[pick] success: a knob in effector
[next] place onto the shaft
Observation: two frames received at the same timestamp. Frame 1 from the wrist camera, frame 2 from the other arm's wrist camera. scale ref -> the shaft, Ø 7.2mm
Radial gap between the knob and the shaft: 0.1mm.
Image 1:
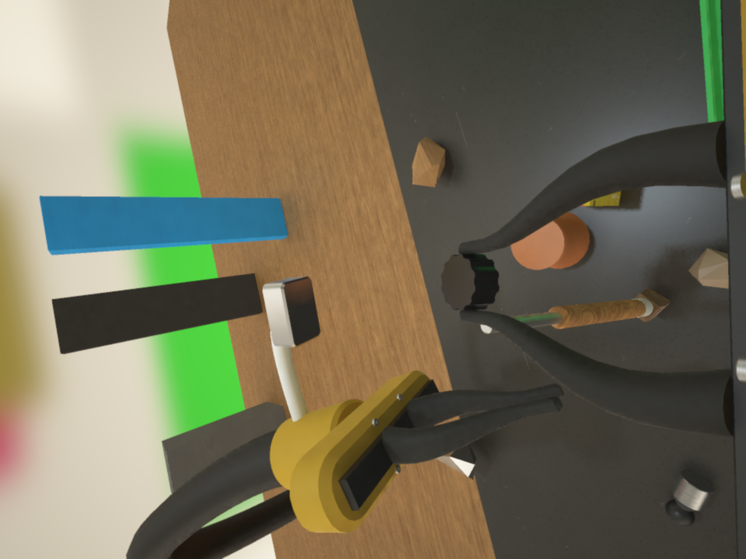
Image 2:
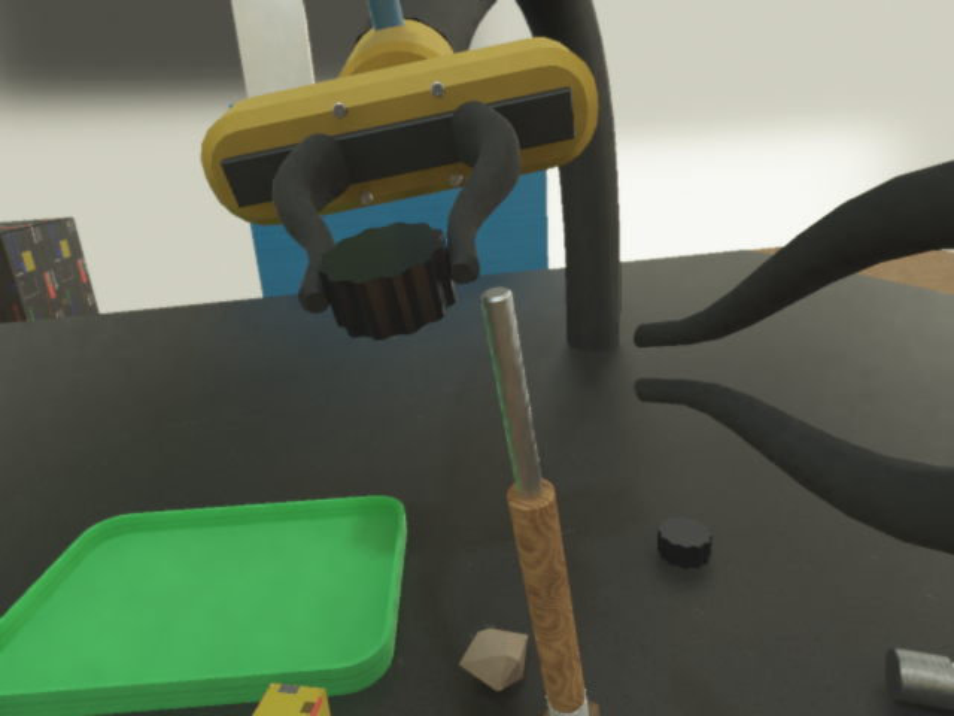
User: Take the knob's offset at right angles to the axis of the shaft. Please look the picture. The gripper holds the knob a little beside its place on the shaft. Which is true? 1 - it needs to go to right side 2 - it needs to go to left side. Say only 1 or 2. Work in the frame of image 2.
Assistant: 1
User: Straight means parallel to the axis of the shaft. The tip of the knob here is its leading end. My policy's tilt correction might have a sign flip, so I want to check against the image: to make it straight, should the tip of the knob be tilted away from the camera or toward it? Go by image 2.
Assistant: The tip should be tilted toward the camera.
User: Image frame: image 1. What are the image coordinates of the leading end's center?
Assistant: (479, 281)
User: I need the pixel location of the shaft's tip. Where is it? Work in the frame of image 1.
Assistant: (485, 326)
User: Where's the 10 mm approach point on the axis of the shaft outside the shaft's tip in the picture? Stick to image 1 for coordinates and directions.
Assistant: (470, 328)
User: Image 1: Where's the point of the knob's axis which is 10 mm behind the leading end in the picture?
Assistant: (462, 282)
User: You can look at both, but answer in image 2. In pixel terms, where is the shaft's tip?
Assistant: (495, 292)
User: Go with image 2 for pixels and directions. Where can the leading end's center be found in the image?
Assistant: (397, 304)
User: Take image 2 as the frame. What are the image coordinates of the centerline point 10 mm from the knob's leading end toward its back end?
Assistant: (385, 265)
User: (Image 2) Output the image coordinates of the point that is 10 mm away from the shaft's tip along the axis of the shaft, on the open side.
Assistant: (488, 250)
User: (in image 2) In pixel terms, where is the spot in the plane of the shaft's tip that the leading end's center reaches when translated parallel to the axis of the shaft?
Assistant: (399, 312)
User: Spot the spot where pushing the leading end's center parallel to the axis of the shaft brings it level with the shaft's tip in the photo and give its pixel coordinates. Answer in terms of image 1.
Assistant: (482, 281)
